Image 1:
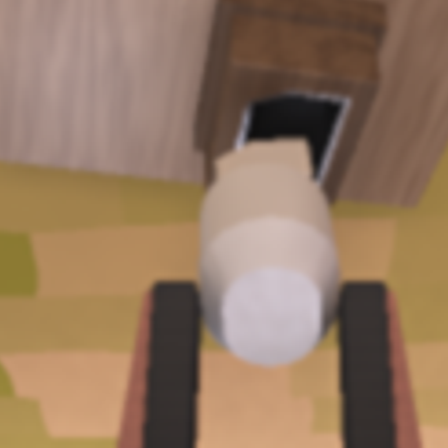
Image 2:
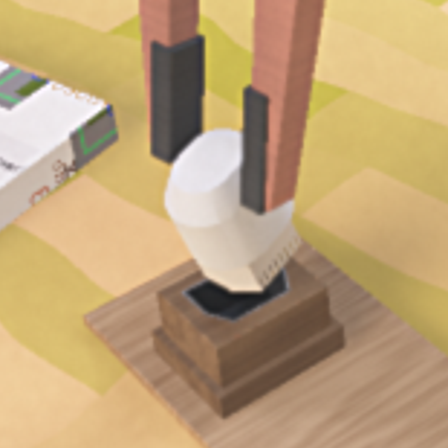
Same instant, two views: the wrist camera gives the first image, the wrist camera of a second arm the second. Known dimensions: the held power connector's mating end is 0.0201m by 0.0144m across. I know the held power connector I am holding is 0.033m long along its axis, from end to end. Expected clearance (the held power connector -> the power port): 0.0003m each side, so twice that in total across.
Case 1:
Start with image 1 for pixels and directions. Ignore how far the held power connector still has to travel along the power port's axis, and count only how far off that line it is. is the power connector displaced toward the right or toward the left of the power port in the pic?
toward the left
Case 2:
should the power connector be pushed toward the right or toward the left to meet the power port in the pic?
toward the right
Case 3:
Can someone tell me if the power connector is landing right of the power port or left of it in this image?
It's landing left of it.
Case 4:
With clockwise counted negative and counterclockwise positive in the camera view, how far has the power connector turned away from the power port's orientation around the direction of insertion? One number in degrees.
+12°
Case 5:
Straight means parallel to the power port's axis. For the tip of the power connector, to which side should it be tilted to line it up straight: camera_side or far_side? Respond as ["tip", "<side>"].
["tip", "camera_side"]
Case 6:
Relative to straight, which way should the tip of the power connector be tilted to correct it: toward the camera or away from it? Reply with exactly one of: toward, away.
toward
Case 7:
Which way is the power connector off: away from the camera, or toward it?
away
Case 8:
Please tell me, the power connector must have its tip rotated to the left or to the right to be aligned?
To the right.
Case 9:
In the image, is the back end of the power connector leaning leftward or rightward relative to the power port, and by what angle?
Rightward, 2°
